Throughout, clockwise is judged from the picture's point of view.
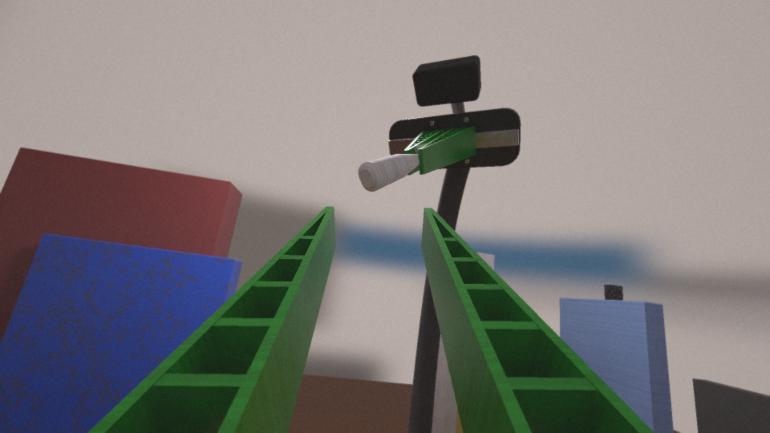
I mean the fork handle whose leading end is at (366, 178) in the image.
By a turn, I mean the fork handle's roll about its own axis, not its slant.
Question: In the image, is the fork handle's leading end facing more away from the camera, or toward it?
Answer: Toward
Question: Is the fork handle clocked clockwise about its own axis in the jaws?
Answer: No
